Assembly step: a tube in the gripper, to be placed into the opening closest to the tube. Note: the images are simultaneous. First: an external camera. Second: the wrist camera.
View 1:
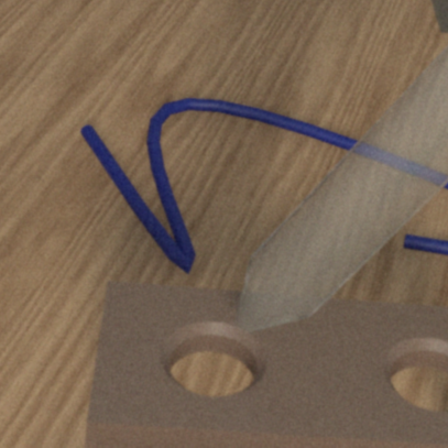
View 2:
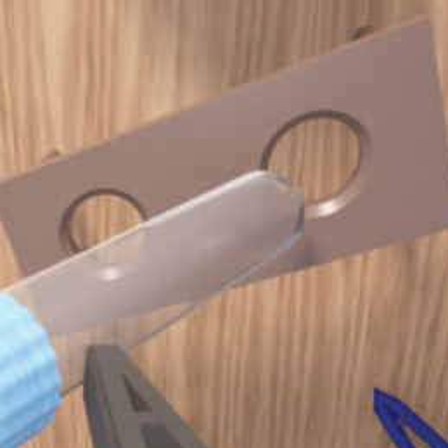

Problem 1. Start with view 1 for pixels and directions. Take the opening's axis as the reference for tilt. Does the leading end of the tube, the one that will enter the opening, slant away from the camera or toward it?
away

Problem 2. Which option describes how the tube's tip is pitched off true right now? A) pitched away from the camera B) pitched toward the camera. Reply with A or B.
A

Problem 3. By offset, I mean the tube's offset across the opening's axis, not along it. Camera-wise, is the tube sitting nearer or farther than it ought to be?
farther

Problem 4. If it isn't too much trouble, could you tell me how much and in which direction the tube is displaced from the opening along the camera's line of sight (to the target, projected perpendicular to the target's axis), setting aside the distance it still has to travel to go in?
3 mm away from the camera

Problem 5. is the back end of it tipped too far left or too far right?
right

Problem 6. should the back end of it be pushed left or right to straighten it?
left

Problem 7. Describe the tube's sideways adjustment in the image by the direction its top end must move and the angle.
Left, 26°

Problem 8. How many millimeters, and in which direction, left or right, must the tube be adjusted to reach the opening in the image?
5 mm, left

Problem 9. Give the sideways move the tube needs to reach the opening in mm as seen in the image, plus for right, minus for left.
-5 mm
